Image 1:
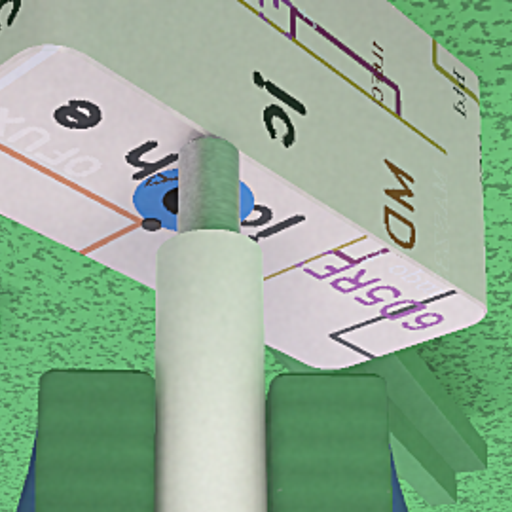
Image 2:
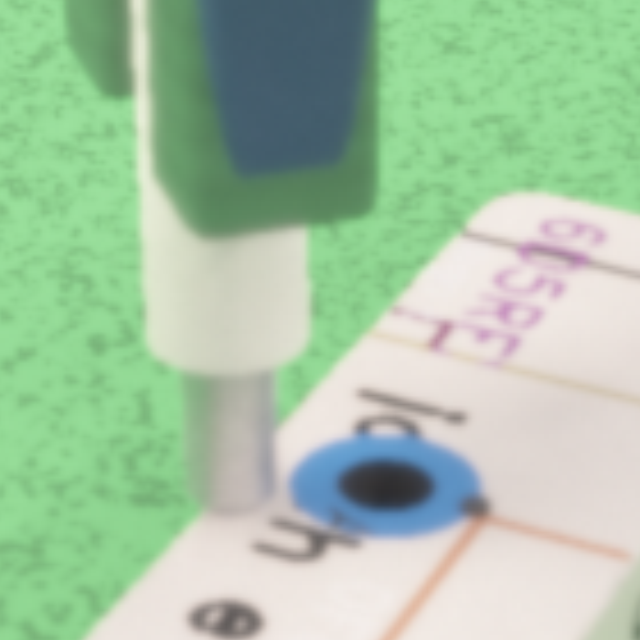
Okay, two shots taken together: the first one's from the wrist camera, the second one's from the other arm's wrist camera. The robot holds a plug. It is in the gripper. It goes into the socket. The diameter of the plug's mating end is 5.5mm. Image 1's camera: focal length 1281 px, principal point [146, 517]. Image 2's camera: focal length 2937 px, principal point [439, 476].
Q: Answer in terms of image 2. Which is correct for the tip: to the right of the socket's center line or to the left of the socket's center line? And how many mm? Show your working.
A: Tip at [231, 498], socket at [385, 485]
Gap along the axis ≈ 0.2 mm
Pushed straight in, it lands at [231, 501]
Its miss has a component of 154.0 px to the left
Scale that way ≈ 16.68 px/mm
Offset = 154.0 / 16.68 = 9.2 mm
Answer: 9.2 mm left
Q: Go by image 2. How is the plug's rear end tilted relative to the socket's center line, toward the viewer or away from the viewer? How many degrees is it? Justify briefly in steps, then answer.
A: If it were straight, the plug would be seen about 57° from end-on
It's seen about 58° from end-on
Its rear end leans 58 - 57 = 1° away from the viewer, so its tip points toward the viewer
Answer: 1° away
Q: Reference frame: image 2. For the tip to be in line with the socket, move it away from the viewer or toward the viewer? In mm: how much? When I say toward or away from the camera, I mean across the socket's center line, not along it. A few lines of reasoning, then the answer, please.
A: Image 2: tip at [231, 498], socket at [385, 485]
Image 1: tip at [208, 148], socket at [193, 201]
Let g be the gap along the axis, d the offset away from image 2's camera, and s the offset to the right in image 2
s ≈ -9.2 mm
In image 2 it looks -1.1 mm out along the axis: 0.84 g + 0.54 d + 0.02 s = -1.1
In image 1 it looks 1.2 mm across the axis (right is positive): 0.94 d - 0.34 s = 1.2
Solving: g = 0.2 mm, d = -2.1 mm
Answer: 2.1 mm away
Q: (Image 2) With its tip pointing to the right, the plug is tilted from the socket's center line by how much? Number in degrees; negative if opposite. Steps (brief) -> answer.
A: Tip at [231, 498]
10 mm back along its center line: [228, 351]
If it were straight, that would be at [232, 353]
The difference has a component of 4.5 px to the left
At about 17.34 px/mm, that's 4.5 / 17.34 = 0.3 mm
Its rear end leans asin(0.3 / 10) = 2° that way, so its tip points to the right
Answer: 2
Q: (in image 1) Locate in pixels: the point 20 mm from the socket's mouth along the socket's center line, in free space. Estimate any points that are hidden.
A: [185, 392]
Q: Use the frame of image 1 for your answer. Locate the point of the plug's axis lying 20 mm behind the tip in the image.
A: [209, 351]
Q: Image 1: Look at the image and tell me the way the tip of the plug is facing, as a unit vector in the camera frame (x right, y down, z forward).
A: [0.01, -0.95, 0.31]
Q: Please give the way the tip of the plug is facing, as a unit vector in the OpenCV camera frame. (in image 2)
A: [-0.02, 0.86, 0.52]
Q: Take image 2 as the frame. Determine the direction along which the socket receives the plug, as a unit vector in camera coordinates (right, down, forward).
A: [-0.04, 0.84, 0.54]
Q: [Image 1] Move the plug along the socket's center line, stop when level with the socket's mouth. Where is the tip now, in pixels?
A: [208, 145]
